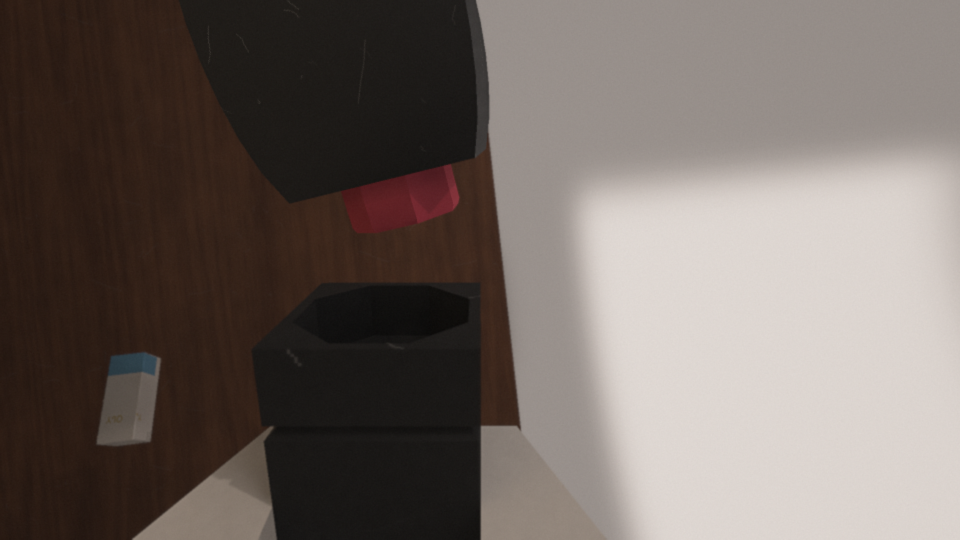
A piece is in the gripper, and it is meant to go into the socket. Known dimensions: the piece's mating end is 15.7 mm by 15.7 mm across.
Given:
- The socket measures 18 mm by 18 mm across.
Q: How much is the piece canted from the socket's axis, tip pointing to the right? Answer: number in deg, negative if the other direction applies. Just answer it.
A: 14
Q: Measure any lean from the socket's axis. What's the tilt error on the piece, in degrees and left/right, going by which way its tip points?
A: 14° right
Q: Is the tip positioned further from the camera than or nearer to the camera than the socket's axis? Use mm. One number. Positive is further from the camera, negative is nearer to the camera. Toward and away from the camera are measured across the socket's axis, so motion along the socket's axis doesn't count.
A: 24
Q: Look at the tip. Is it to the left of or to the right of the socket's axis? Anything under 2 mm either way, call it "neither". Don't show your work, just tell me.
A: right
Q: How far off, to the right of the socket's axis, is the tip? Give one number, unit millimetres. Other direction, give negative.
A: 3
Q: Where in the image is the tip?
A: (408,217)
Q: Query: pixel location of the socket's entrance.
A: (386,309)
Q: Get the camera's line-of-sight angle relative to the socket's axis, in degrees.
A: 70°
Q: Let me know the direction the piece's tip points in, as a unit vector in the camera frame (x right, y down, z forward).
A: [0.24, 0.93, 0.27]
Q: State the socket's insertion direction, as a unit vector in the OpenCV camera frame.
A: [0.00, 0.96, 0.26]
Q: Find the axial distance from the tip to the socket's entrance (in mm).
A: 6 mm
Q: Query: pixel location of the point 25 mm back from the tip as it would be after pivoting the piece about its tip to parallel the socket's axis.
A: (402,41)
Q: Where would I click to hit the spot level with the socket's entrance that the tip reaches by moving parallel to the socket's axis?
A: (410,256)
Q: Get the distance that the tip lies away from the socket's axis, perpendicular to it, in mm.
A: 24 mm
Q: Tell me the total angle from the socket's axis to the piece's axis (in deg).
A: 14°
